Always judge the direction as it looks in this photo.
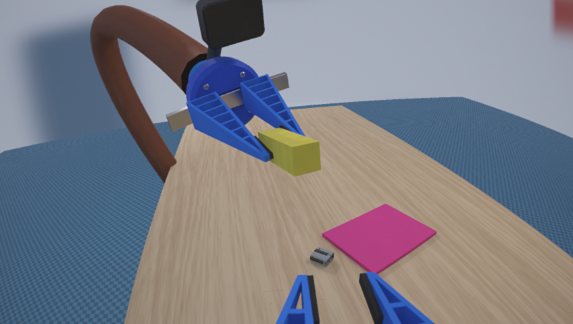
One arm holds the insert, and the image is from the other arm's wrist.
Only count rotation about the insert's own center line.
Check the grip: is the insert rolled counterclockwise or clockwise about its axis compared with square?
Clockwise
